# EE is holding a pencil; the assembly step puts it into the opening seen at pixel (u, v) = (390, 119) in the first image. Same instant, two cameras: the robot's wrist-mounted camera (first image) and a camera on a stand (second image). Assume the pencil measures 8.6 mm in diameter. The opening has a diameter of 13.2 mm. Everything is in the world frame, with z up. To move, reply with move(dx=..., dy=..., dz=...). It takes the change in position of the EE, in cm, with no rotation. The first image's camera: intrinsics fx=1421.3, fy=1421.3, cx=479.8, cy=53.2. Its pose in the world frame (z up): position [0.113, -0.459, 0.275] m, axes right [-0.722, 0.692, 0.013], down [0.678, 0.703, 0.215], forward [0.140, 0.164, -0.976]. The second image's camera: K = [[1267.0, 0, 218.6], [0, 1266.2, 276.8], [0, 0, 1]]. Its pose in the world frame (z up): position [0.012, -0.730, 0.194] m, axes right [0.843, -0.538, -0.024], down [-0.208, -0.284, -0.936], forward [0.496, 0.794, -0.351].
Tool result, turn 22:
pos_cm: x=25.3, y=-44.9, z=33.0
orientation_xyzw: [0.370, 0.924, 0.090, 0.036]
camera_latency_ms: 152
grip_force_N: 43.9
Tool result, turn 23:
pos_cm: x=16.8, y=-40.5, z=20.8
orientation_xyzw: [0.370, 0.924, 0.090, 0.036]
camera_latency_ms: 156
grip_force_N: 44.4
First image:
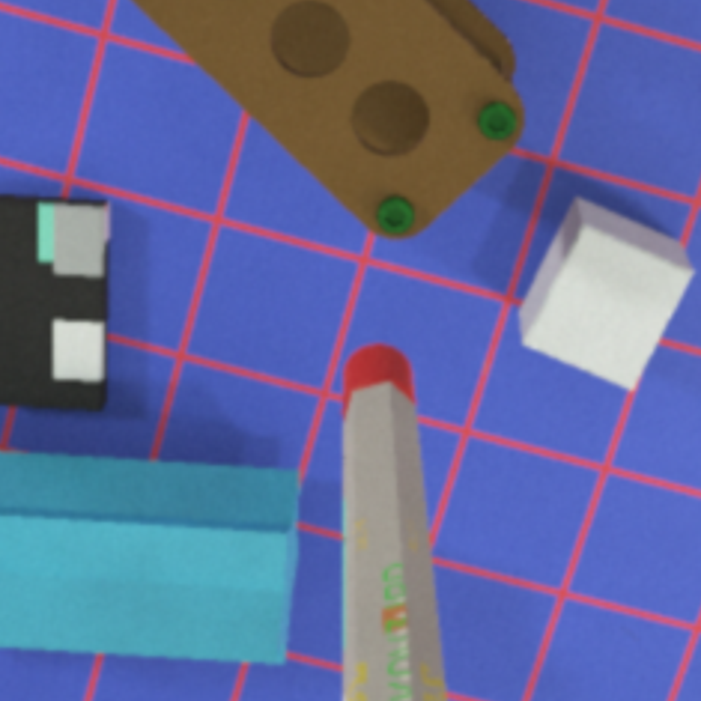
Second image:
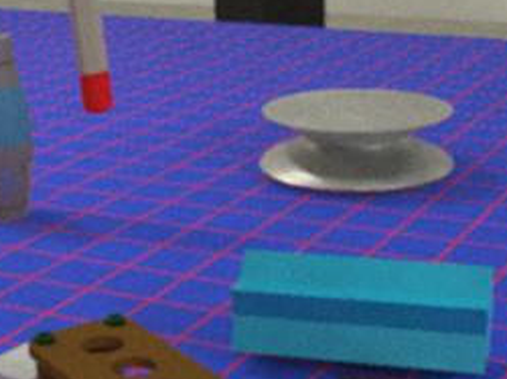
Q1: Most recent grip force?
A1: 44.4 N
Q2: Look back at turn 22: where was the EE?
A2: x=25.3, y=-44.9, z=33.0
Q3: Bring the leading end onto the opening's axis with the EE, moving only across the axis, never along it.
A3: move(dx=-0.9, dy=-1.1, dz=0.0)
